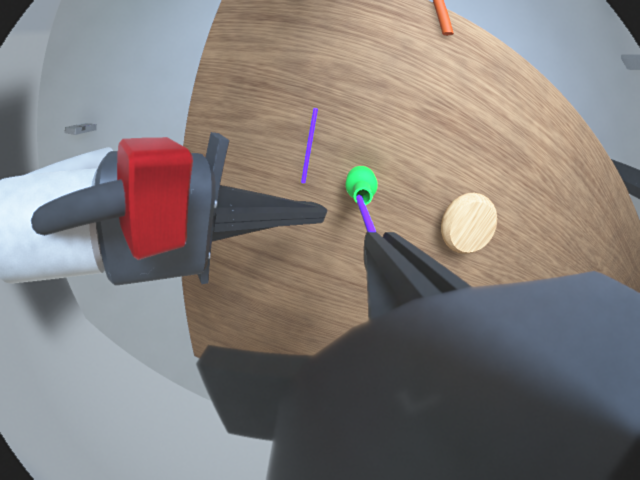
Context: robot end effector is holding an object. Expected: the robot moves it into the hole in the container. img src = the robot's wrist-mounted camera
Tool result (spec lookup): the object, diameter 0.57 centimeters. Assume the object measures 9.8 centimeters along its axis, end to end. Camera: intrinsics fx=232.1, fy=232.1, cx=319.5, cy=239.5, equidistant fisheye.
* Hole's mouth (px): [363, 196]
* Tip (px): [359, 198]
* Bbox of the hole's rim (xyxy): [355, 189, 370, 203]
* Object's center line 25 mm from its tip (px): [363, 209]
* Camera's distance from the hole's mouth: 23.0 cm
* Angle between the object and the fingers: 16°
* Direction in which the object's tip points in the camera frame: [0.02, -0.50, 0.86]
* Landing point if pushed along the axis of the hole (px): [358, 192]
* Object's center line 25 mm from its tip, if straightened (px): [359, 207]
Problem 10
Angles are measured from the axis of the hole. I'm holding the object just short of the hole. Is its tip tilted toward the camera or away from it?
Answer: Toward the camera.
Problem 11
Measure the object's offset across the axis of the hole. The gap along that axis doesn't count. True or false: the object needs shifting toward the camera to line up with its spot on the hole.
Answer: False
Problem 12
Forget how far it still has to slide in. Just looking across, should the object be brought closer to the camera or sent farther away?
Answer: farther away
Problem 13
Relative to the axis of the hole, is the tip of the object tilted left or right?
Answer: Left
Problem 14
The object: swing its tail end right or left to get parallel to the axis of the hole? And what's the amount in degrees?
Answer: 6° left
